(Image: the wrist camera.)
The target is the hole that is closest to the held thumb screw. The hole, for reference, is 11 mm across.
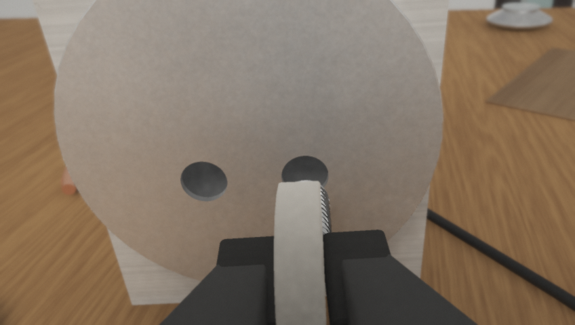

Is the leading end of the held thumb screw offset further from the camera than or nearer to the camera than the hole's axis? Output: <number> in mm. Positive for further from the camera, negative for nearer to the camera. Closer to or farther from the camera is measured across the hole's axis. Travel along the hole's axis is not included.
0

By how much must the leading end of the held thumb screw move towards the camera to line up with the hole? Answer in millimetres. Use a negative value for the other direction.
0

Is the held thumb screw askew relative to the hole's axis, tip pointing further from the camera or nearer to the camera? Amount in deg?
Further, 3 deg

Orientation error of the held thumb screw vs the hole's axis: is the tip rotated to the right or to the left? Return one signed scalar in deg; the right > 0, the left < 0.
2

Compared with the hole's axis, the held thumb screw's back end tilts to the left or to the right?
Left
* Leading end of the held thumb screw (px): (306, 199)
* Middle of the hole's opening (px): (305, 176)
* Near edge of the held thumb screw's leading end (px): (305, 179)
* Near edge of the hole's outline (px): (303, 155)
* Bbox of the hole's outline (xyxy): [281, 155, 328, 196]
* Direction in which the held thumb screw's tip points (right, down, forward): [0.04, -0.45, 0.89]
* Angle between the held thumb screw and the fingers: 6 deg
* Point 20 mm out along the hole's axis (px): (308, 229)
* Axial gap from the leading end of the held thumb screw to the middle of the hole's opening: 9 mm
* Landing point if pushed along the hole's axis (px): (304, 176)
